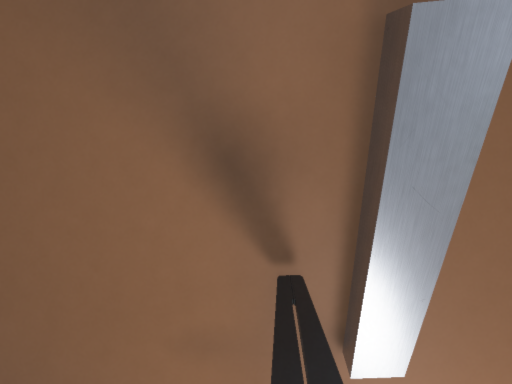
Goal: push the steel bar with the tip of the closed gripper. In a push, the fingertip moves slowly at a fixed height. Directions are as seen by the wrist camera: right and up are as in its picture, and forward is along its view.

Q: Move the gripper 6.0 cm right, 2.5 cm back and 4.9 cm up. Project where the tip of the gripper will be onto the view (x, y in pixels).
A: (419, 194)

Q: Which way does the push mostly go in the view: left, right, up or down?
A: right

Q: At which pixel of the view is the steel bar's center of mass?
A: (397, 247)

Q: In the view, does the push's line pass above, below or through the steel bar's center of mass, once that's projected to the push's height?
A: Above it

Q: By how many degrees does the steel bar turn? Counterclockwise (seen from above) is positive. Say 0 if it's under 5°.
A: -15
